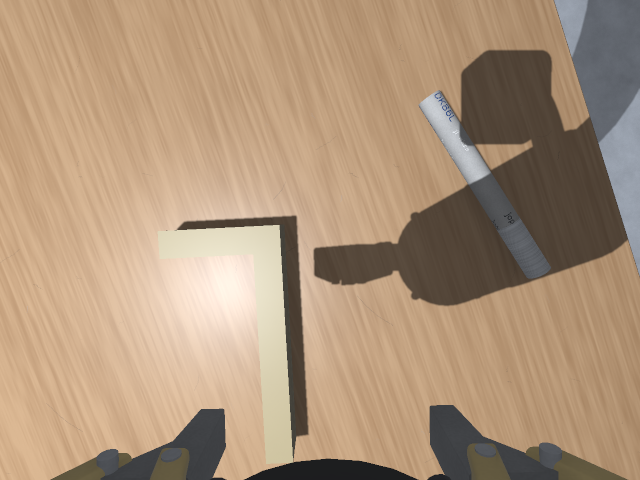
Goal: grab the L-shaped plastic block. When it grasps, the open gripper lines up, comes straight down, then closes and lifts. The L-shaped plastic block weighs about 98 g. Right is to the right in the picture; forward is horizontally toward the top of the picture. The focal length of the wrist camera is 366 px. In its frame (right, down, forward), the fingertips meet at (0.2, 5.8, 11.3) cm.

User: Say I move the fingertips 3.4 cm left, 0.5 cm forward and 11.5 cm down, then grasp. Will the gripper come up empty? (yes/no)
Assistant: yes
